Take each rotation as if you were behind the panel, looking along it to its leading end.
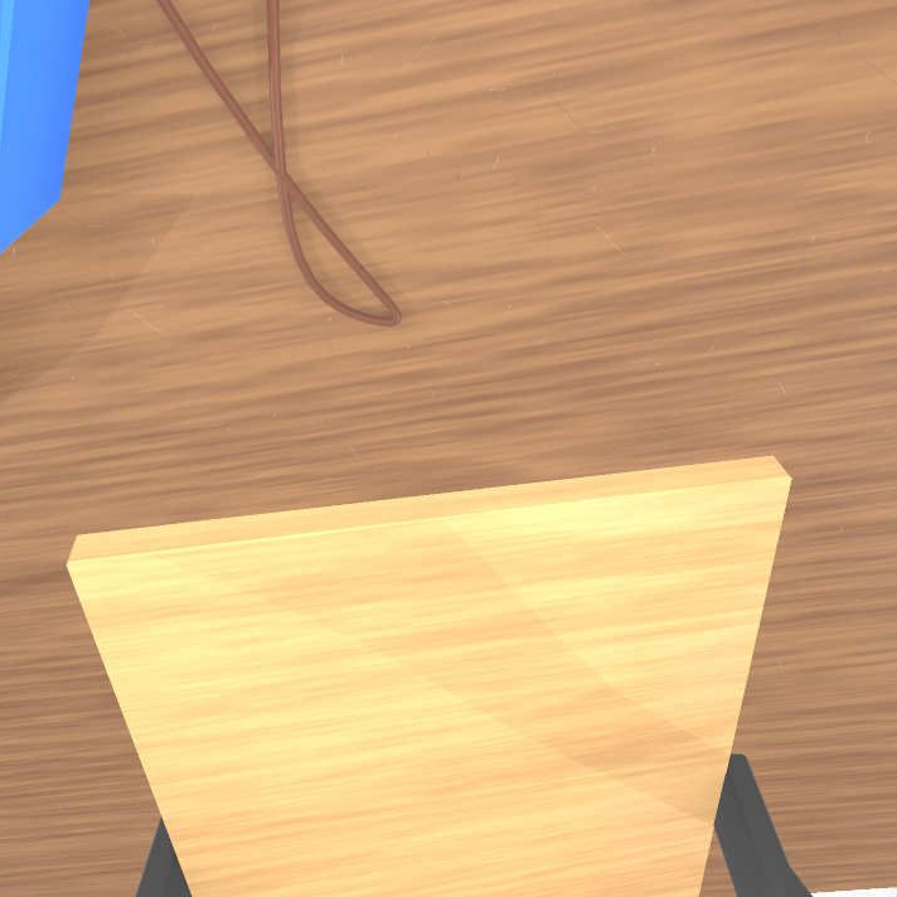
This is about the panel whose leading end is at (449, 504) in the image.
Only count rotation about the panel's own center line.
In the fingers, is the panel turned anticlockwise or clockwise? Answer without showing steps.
Clockwise
